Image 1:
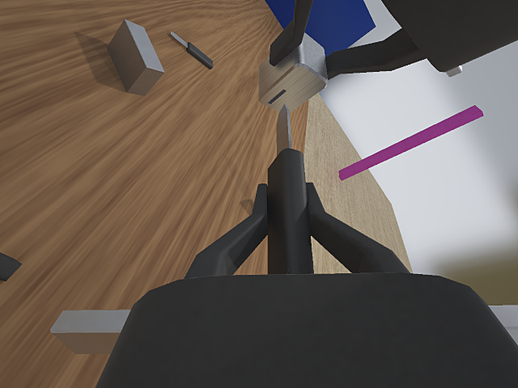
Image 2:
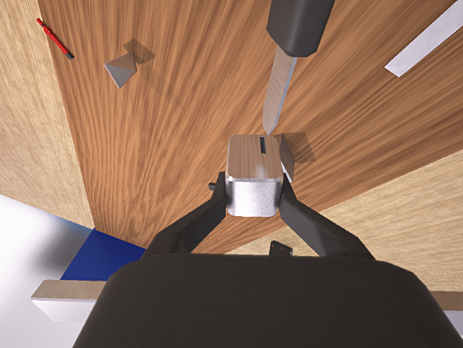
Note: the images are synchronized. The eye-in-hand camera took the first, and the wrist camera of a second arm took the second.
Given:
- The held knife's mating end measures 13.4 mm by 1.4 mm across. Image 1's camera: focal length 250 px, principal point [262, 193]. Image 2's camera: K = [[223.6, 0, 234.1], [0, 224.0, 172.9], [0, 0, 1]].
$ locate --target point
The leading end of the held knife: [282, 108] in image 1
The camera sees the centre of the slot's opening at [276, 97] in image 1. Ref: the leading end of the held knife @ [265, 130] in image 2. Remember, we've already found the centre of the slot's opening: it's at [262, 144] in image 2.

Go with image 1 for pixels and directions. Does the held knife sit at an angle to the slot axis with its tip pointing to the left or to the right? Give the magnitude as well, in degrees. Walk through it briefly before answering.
Tip at [282, 108]
50 mm back along its center line: [285, 186]
If it were straight, that would be at [285, 194]
The difference has a component of 0.0 px to the right
At about 2.12 px/mm, that's 0.0 / 2.12 = 0.0 mm
Its tail end leans asin(0.0 / 50) = 0° that way
=> 0°
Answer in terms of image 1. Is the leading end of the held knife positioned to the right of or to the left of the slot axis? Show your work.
Tip at [282, 108], slot at [276, 97]
Gap along the axis ≈ 10.8 mm
Pushed straight in, it lands at [281, 92]
Its miss has a component of 4.8 px to the right
Scale that way ≈ 1.75 px/mm
Offset = 4.8 / 1.75 = 2.7 mm
=> Right
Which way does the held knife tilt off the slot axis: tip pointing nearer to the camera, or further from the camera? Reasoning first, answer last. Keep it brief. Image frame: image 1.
If it were straight, the held knife would be seen about 53° from end-on
It's seen about 42° from end-on
Its tail end leans 53 - 42 = 11° nearer to the camera, so its tip points further from the camera
=> Further
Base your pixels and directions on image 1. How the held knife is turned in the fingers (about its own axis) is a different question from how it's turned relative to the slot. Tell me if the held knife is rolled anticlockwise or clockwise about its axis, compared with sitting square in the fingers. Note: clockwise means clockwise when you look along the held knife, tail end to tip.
Clockwise
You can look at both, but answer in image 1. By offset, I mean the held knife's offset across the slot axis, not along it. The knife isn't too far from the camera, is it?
No, it isn't.
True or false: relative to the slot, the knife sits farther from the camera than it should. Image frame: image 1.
False
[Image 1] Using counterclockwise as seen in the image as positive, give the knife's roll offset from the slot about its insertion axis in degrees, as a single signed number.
16
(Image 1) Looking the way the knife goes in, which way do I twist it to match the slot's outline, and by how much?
Clockwise, 16°
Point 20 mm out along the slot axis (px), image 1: [277, 126]
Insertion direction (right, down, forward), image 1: [-0.01, -0.95, 0.32]
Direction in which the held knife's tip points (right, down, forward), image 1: [0.01, -0.87, 0.49]
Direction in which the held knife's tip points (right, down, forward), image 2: [-0.11, 0.65, 0.75]
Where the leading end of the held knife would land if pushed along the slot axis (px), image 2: [263, 149]
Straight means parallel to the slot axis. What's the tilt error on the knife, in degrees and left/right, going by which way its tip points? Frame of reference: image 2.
8° left
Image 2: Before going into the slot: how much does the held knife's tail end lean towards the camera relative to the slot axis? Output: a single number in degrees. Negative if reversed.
7
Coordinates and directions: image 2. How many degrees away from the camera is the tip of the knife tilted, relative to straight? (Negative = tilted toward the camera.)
7°
